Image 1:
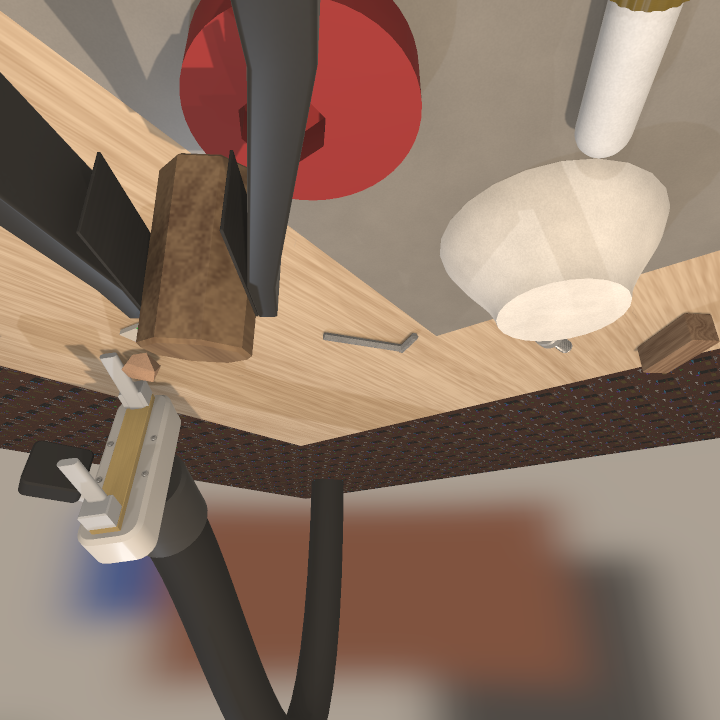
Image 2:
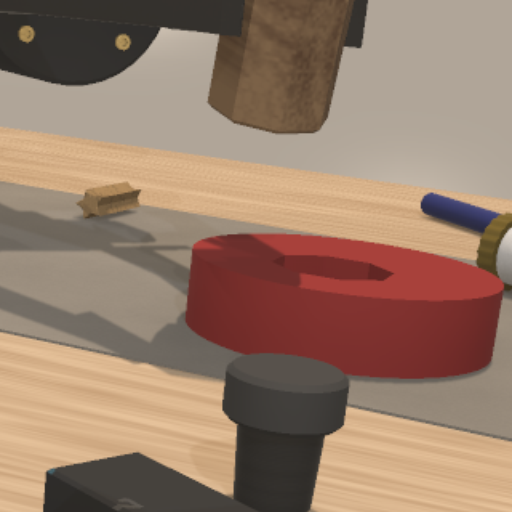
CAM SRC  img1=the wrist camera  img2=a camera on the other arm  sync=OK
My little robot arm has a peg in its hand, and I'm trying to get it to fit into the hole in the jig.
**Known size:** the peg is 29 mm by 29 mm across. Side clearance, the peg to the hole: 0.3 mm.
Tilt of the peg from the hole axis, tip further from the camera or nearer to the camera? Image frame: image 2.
further

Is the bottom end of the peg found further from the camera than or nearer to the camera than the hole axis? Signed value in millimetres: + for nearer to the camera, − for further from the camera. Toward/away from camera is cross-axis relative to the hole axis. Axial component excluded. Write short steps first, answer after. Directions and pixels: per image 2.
Image 2: tip at (267, 114), hole at (332, 267)
Image 1: tip at (215, 179), hole at (282, 128)
Let g be the gap along the axis, d the offset away from image 2's camera, and s the offset to the right in image 2
s ≈ -21.4 mm
In image 2 it looks 36.1 mm out along the axis: 0.98 g + 0.18 d + 0.01 s = 36.1
In image 1 it looks 16.6 mm out along the axis: 0.67 g - 0.67 d + 0.31 s = 16.6
Solving: g = 36.7 mm, d = 2.0 mm
=> -2.0

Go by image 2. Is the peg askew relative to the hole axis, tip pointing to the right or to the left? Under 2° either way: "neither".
left

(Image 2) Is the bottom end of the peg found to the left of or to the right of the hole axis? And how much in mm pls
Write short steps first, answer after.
Tip at (267, 114), hole at (332, 267)
Gap along the axis ≈ 36.4 mm
Pushed straight in, it lands at (250, 256)
Its miss has a component of 82.8 px to the left
Scale that way ≈ 3.87 px/mm
Offset = 82.8 / 3.87 = 21.4 mm
=> left, 21.4 mm
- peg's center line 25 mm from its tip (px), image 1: (206, 258)
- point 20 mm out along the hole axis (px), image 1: (279, 172)
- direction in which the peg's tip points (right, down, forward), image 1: [0.06, -0.98, 0.18]
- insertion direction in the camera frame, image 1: [-0.01, -0.91, 0.41]
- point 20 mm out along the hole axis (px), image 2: (343, 189)
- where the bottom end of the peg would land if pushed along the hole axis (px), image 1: (227, 93)
